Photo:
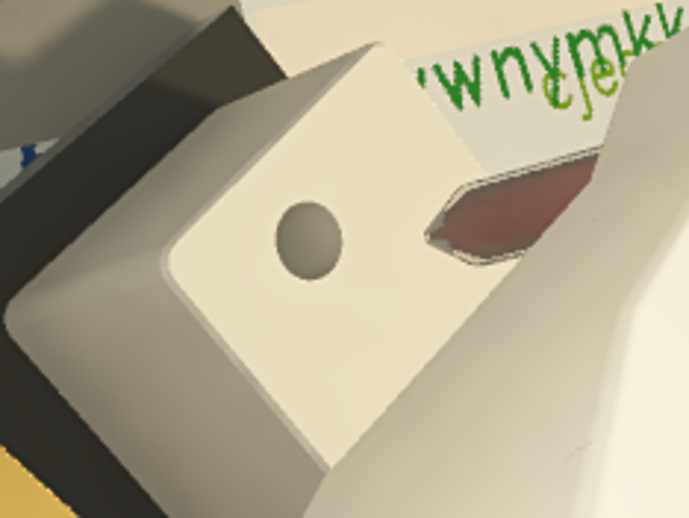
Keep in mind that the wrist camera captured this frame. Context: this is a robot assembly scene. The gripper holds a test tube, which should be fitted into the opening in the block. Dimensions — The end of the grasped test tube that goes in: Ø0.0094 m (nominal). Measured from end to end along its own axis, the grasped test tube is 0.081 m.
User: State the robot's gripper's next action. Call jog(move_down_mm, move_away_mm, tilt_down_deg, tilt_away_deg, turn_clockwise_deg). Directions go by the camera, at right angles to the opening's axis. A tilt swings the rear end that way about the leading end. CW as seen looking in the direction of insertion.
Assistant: jog(-4.0, 3.4, -2, 2, 0)

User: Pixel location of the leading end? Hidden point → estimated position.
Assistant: [432, 235]

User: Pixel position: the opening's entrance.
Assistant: [309, 240]

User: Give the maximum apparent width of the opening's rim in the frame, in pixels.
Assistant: 79

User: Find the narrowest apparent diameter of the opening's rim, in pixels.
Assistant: 67

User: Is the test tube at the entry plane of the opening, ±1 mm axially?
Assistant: No

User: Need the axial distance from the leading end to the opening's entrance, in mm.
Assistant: 26.9

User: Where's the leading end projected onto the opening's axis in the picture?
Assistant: [444, 195]

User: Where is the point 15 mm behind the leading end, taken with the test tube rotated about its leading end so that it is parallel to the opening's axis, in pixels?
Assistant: [518, 209]

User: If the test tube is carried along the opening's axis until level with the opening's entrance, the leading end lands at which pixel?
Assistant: [295, 278]
